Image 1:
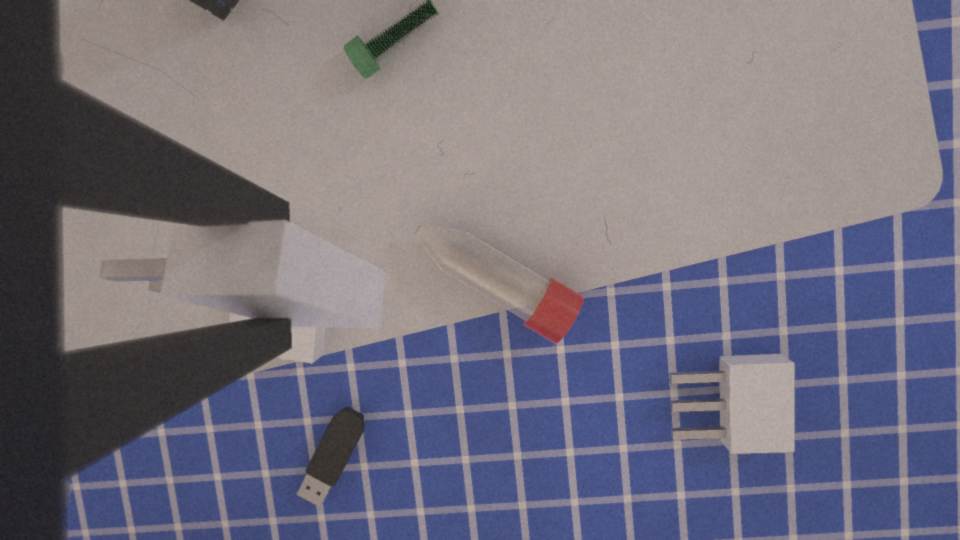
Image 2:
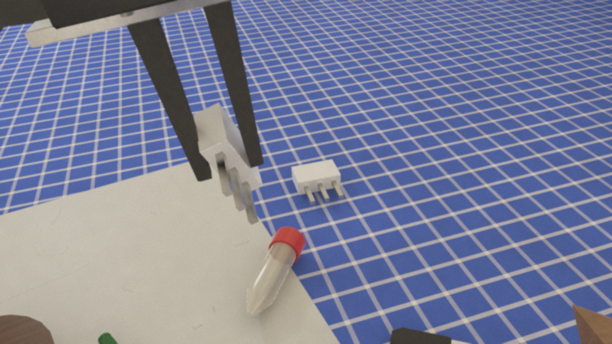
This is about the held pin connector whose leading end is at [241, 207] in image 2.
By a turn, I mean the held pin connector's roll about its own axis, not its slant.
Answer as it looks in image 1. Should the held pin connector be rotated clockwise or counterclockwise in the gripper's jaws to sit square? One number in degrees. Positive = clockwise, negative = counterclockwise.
-14
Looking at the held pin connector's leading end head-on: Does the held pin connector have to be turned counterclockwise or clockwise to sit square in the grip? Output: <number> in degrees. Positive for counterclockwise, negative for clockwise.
-14
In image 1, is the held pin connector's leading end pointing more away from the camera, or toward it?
Away
